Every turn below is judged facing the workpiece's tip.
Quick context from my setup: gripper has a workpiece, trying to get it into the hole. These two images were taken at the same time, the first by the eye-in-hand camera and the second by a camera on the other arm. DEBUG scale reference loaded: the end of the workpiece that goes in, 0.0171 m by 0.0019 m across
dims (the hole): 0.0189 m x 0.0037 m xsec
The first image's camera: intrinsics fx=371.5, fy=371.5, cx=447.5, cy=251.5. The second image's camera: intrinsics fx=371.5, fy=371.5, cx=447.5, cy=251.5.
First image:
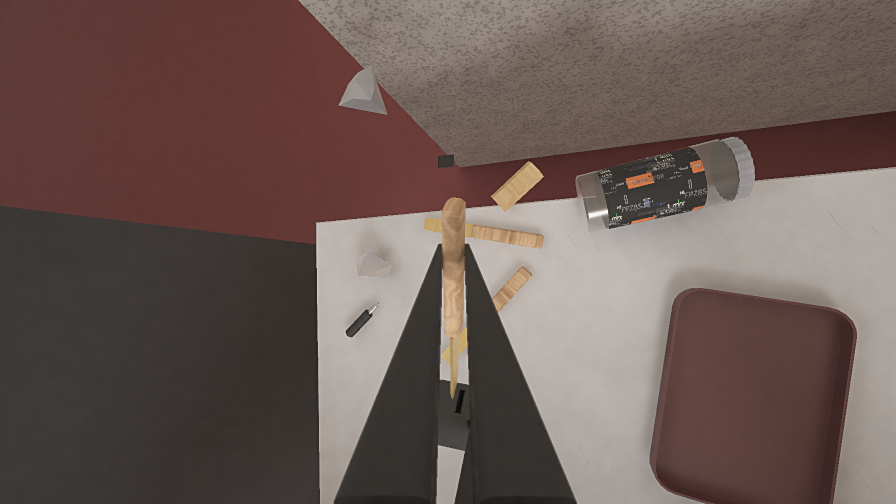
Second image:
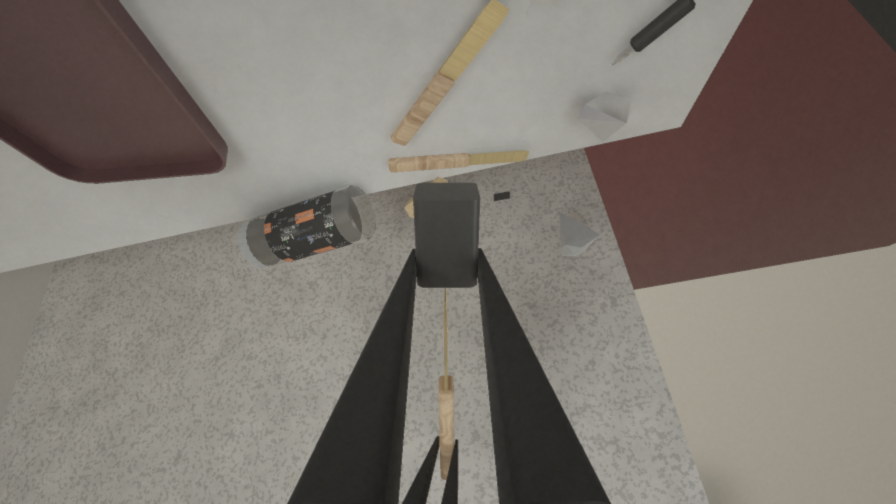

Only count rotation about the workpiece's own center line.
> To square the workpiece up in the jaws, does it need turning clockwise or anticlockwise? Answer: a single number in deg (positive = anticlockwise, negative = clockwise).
-12
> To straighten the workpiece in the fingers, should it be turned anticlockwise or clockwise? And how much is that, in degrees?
clockwise, 12°
